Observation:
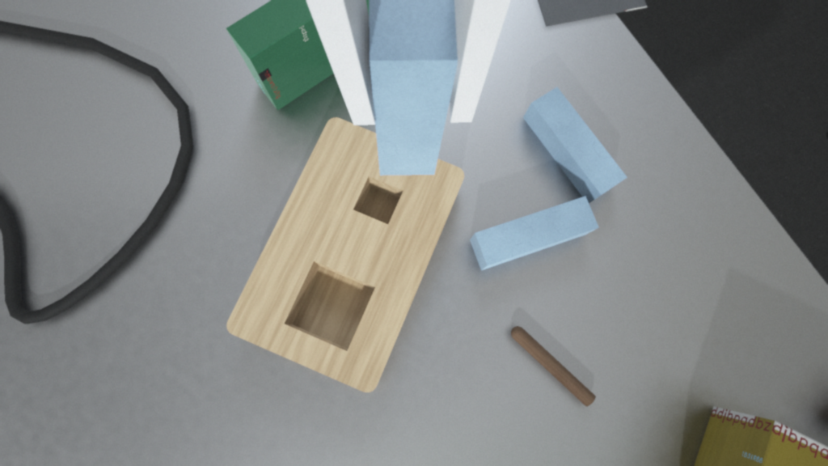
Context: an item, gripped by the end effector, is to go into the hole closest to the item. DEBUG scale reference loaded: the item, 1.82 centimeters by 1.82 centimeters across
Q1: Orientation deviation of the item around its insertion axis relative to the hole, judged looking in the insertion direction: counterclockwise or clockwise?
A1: counterclockwise
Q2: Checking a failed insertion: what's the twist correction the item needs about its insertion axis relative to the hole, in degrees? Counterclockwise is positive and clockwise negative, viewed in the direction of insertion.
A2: -25°
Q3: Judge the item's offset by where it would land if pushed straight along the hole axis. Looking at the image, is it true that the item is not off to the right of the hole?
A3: No
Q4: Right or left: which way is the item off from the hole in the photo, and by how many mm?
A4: Right, 12.6 mm
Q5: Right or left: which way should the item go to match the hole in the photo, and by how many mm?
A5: Left, 12.6 mm
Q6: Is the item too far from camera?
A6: No
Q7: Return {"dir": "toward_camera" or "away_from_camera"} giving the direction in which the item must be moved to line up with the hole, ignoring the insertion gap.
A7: {"dir": "away_from_camera"}
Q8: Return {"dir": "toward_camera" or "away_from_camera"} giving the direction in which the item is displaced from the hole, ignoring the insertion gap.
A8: {"dir": "toward_camera"}
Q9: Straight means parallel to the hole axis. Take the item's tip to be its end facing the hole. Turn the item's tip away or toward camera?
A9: away
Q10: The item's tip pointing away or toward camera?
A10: toward
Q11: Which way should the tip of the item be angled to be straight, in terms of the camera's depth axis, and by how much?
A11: Away from the camera, 3°
